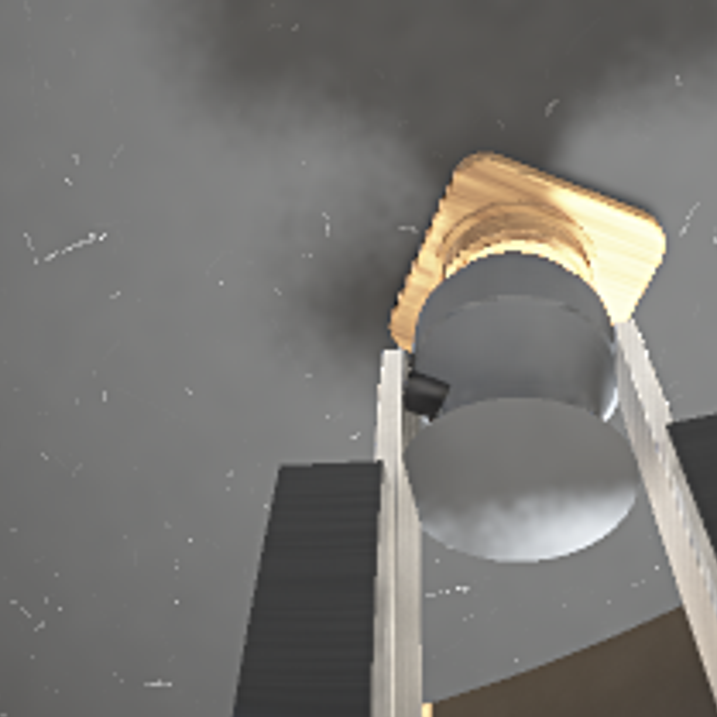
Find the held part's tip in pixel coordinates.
(513, 315)
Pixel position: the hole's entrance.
(518, 300)
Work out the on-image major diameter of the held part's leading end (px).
149 px
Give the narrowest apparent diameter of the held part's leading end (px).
123 px
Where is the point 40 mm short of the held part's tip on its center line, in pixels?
(517, 454)
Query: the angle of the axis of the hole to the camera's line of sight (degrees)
31.3 deg
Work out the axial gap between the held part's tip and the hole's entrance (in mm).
28 mm
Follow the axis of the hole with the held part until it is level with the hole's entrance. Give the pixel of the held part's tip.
(509, 249)
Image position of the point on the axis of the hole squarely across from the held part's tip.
(523, 371)
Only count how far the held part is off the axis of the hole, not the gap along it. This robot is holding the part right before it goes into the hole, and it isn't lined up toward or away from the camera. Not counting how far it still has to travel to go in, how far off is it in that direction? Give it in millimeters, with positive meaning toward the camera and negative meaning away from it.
+14 mm
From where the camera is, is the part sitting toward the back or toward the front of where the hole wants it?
front
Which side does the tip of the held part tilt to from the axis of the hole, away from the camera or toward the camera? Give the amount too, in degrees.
Toward, 0.1 deg
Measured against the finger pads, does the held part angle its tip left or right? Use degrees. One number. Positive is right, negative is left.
+3.8
